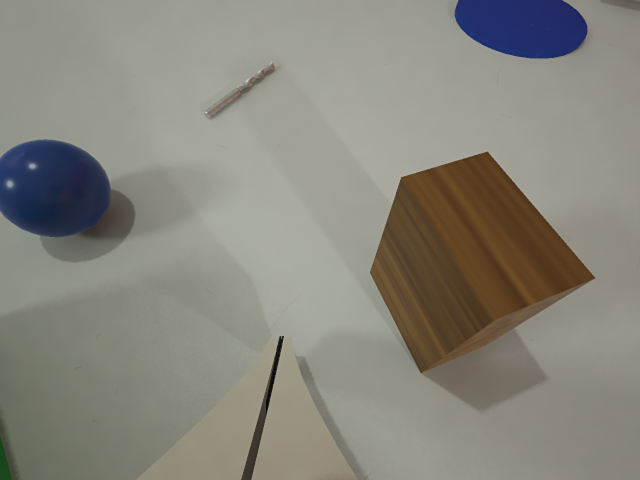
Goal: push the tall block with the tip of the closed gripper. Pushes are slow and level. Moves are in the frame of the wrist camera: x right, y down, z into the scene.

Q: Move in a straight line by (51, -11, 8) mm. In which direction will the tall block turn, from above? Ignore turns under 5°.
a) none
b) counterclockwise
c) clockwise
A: b
